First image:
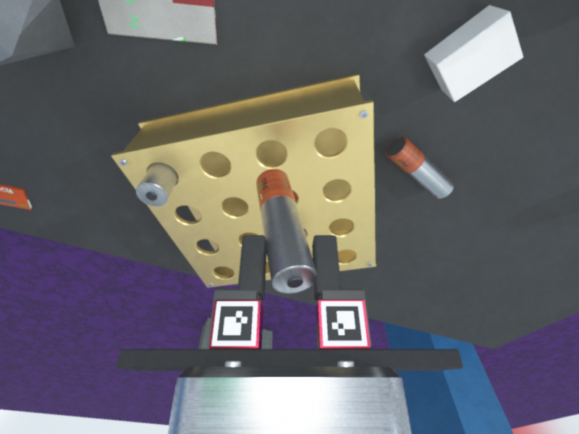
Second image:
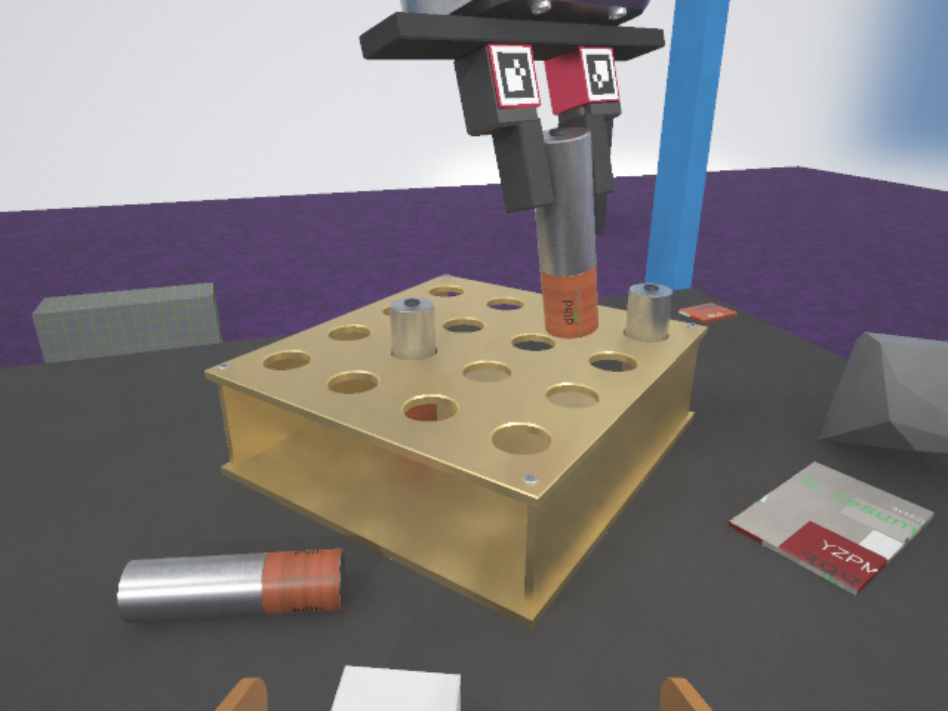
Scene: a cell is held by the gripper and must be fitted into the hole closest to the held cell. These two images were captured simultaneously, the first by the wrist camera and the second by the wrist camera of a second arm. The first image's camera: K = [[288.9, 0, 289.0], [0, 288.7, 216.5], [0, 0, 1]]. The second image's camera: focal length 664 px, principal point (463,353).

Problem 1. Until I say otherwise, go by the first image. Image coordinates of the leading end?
(272,182)

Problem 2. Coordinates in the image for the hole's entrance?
(271,155)

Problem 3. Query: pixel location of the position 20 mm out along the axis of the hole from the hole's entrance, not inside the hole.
(269,173)

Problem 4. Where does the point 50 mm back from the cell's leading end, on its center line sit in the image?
(288,251)

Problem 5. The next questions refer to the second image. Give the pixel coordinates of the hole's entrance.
(572,395)

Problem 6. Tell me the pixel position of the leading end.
(571,326)

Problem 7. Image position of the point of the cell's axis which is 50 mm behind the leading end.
(562,183)

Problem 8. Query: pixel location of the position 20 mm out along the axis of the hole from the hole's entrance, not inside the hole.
(576,343)

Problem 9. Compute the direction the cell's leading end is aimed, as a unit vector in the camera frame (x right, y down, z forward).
[0.14, 0.86, 0.49]

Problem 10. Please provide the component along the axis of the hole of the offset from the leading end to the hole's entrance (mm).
26.7 mm

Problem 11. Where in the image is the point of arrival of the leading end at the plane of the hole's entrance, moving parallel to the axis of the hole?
(567,395)

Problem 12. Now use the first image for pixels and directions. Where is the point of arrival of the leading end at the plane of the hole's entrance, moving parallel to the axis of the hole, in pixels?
(274,156)

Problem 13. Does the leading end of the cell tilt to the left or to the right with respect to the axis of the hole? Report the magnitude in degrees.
left, 10°

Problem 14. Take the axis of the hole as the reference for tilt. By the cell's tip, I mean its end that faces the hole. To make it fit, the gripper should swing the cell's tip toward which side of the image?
Right

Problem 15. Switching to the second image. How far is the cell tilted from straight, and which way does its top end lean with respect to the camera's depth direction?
8 degrees, top end toward the camera

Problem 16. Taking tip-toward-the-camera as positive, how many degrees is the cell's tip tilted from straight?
-8 degrees
